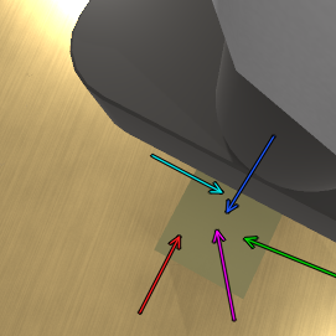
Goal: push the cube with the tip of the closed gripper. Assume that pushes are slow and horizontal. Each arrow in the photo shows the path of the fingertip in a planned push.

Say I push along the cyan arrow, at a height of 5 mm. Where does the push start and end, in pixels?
From (152, 155) to (221, 192)

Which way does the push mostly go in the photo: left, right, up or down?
right

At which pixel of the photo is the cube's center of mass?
(217, 227)

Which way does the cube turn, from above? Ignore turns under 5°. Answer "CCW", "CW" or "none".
CW
